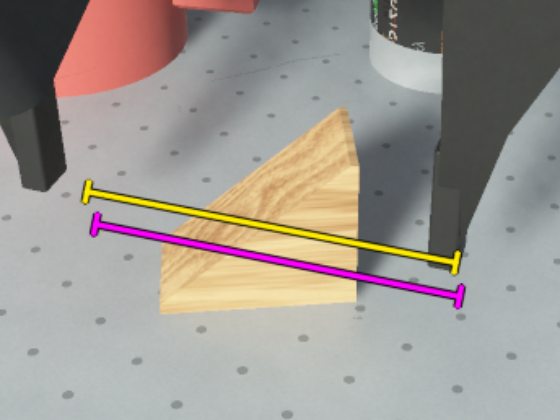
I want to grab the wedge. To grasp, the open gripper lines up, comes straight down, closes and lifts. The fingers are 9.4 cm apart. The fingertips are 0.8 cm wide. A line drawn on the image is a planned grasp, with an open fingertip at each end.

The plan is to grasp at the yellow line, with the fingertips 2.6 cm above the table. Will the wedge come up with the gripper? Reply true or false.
false
